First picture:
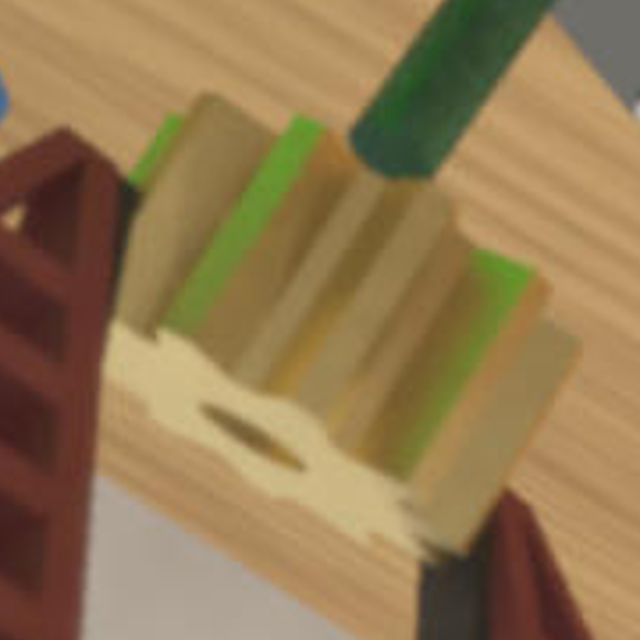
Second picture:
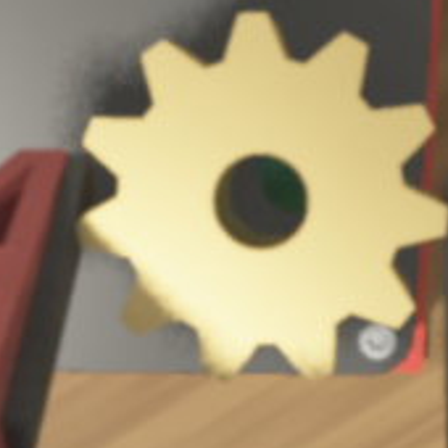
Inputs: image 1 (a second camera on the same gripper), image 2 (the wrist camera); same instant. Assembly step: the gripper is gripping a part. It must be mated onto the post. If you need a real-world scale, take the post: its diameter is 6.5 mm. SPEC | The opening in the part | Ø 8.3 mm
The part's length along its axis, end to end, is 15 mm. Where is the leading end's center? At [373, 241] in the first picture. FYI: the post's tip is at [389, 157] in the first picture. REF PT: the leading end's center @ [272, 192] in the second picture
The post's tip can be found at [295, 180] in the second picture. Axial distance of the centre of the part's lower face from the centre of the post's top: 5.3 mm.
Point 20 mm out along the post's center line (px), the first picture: [224, 391]
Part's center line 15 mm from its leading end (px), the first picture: [254, 432]
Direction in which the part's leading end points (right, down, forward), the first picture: [0.51, -0.84, 0.20]
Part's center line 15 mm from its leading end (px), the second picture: [260, 201]
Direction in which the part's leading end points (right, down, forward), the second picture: [0.04, -0.10, 0.99]
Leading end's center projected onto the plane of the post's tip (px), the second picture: [270, 183]
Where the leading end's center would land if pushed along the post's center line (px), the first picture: [414, 182]

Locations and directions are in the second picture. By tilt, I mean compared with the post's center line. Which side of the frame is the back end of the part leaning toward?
Left

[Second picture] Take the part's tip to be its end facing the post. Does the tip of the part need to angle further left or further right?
Further left

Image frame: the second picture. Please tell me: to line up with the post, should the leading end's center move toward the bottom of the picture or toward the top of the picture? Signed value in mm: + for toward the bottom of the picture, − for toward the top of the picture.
-0.2

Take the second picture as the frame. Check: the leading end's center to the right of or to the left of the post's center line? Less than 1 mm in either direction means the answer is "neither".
Left

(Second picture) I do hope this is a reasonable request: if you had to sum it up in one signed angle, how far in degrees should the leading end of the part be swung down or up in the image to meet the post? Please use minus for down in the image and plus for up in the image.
+7°

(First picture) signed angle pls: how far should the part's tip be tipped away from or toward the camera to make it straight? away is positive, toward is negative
+8°

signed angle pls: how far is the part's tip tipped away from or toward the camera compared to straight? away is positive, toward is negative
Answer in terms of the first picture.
-8°

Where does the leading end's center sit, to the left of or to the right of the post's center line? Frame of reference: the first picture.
Right

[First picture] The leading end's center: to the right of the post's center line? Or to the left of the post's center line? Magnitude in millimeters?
Right, 2.3 mm
